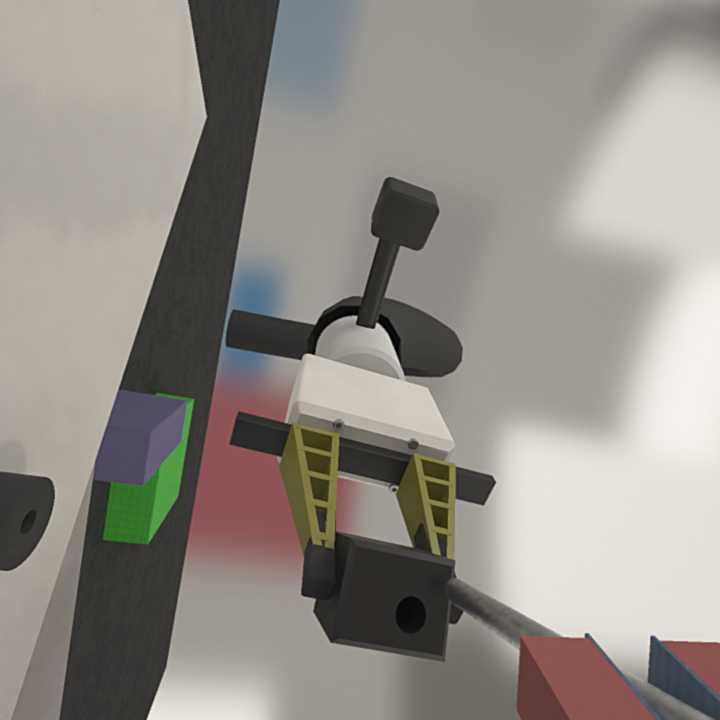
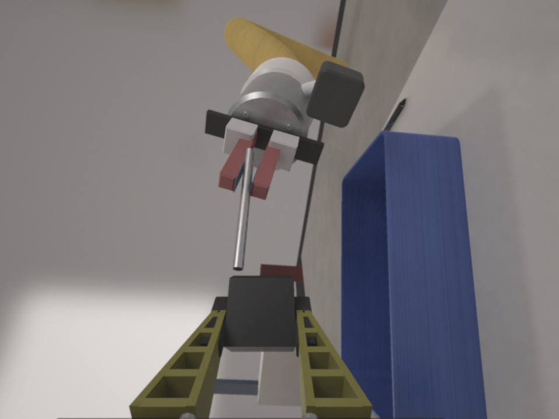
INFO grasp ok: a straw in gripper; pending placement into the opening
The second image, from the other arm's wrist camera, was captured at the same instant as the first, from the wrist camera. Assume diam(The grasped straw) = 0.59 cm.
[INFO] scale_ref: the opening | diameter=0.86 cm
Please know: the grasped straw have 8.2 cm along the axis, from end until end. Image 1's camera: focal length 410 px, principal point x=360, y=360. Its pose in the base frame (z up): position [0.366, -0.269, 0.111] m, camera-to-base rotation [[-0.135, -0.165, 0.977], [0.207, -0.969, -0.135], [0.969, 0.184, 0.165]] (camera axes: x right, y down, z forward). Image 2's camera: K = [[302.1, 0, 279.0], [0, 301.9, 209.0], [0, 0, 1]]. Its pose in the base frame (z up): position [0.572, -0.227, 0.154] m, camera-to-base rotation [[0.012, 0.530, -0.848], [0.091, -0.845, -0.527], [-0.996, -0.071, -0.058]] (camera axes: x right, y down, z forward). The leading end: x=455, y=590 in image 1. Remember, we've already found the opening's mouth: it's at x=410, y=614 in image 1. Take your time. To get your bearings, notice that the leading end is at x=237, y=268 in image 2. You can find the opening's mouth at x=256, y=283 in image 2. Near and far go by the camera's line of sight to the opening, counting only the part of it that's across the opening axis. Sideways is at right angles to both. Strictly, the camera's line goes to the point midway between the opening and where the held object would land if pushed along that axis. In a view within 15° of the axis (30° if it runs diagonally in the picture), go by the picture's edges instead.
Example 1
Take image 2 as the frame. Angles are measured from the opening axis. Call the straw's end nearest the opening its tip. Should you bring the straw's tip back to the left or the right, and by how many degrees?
The right, 2°

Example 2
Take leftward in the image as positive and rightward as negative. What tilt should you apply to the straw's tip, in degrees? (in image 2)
-2°

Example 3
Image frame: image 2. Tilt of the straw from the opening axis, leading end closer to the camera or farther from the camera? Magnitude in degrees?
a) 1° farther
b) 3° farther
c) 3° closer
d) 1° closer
c

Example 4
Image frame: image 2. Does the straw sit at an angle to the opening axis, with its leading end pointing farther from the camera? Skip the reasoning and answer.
no

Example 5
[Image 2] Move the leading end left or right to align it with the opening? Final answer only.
right

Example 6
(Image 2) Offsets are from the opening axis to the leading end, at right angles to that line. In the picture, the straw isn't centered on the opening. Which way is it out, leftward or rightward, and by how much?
Leftward, 9.9 mm

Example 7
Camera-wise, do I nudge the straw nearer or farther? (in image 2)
farther

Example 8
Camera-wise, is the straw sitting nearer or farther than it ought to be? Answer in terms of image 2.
nearer

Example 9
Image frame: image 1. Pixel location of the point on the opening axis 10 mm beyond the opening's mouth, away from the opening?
x=426, y=625

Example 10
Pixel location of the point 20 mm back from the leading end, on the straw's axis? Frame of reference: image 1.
x=495, y=615

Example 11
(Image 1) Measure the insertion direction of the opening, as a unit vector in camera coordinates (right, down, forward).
[-0.25, 0.31, 0.92]

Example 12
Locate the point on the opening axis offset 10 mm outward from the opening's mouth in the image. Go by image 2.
x=256, y=265

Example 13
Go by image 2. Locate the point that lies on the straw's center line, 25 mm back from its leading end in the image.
x=242, y=226

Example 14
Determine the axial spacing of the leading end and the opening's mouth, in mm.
5.2

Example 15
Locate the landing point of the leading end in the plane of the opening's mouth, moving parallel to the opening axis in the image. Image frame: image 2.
x=236, y=278

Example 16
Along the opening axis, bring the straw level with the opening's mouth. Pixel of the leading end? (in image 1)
x=446, y=586
